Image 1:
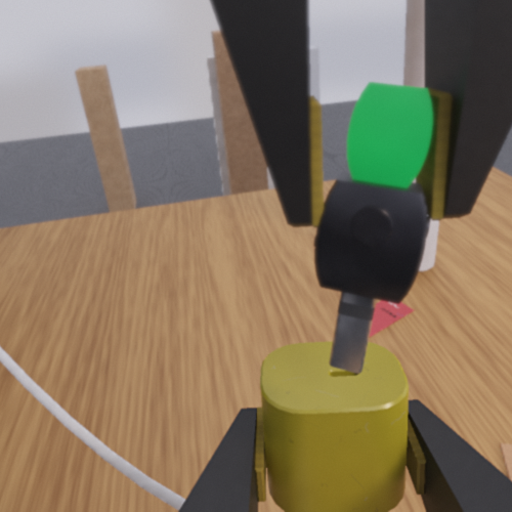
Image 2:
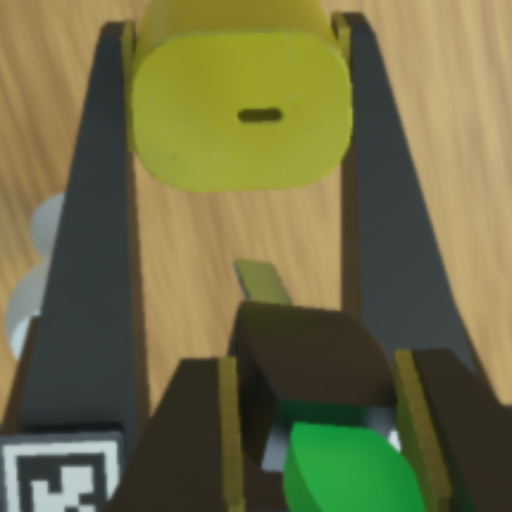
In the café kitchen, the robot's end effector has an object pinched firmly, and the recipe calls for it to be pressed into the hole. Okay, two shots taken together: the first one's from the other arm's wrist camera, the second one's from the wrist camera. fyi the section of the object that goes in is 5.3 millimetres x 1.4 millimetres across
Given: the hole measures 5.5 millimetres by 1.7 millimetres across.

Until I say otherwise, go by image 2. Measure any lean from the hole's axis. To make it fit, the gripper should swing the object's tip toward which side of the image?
Right

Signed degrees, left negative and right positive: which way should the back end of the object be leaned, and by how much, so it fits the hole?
-9.9°

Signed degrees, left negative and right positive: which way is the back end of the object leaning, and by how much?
+9.9°

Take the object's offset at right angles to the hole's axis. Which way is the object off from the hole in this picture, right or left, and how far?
Left, 3.0 mm

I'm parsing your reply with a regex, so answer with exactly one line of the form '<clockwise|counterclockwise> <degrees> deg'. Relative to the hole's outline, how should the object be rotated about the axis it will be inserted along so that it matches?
counterclockwise 14.9 deg

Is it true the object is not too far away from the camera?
No

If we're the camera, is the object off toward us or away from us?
away from us

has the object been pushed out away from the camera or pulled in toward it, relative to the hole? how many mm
pushed out away from the camera, 13.7 mm

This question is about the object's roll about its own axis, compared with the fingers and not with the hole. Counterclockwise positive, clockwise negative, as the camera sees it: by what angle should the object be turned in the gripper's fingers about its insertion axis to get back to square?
14.8°
